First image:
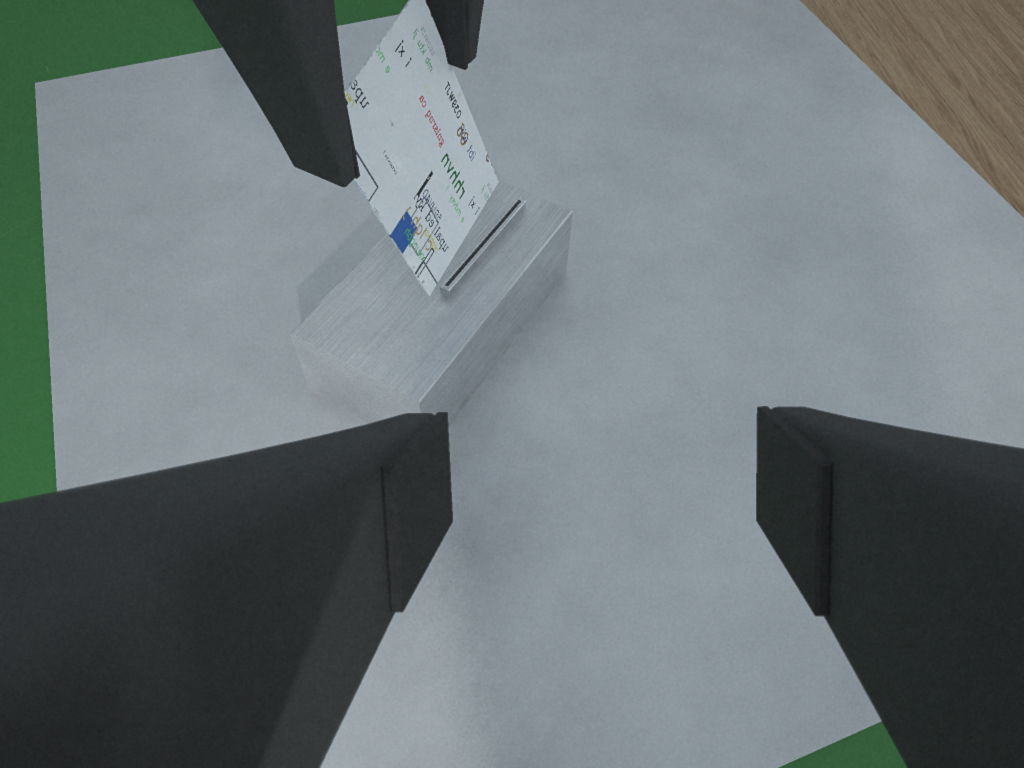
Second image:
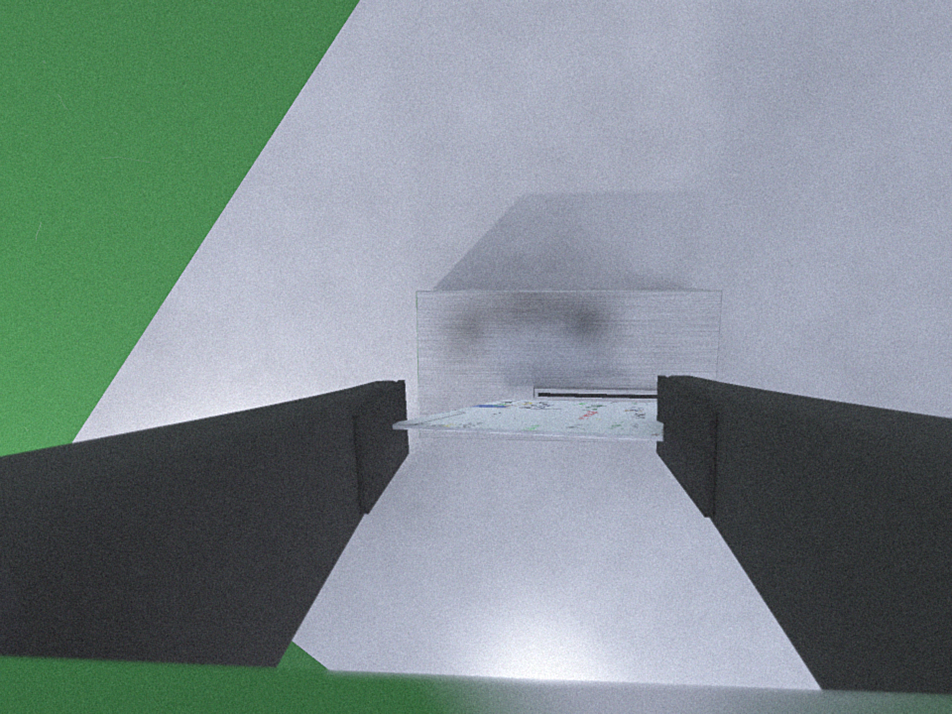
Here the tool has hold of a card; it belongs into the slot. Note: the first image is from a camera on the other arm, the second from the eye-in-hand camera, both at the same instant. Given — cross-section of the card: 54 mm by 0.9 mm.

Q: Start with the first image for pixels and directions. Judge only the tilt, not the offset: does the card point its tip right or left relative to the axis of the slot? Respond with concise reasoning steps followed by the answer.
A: Tip at [464, 237]
50 mm back along its center line: [416, 144]
If it were straight, that would be at [458, 126]
The difference has a component of 42.1 px left
At about 3.14 px/mm, that's 42.1 / 3.14 = 13.4 mm
Its rear end leans asin(13.4 / 50) = 16° that way, so its tip points right
Answer: right
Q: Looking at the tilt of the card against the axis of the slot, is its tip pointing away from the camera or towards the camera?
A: away
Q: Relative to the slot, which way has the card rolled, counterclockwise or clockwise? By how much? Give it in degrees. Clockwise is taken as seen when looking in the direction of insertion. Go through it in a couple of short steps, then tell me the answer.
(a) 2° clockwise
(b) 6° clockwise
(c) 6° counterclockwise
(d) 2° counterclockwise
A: Across its tip, its midline runs from [430, 292] to [496, 184]
Matched to the slot, that would run from [428, 292] to [498, 185]
So it's rolled about 2° counterclockwise
Answer: d
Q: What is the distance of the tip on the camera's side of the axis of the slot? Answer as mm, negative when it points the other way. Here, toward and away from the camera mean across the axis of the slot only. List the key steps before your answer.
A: The first image: tip at [464, 237], slot at [484, 241]
The second image: tip at [580, 402], slot at [612, 396]
Let g be the gap along the axis, d the offset away from the first image's camera, and s the offset to the right in the first image
s ≈ -7.8 mm
In the first image it looks 1.5 mm out along the axis: 0.7 g + 0.72 d + 0.01 s = 1.5
In the second image it looks -10.3 mm across the axis (right is positive): 1.0 d - 0.04 s = -10.3
Solving: g = 13.2 mm, d = -10.6 mm
Answer: +10.6
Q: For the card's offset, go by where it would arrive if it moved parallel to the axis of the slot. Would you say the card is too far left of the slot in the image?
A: Yes
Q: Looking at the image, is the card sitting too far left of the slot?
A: Yes
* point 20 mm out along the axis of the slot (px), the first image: [484, 203]
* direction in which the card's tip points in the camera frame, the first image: [0.24, 0.43, 0.87]
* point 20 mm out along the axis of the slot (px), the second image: [622, 409]
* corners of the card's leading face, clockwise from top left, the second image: [508, 399], [658, 402], [658, 405], [508, 401]
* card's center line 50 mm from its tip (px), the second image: [550, 415]
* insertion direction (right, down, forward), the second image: [0.10, -0.15, 0.98]
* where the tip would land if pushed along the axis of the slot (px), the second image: [576, 394]
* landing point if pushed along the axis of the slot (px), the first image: [465, 261]
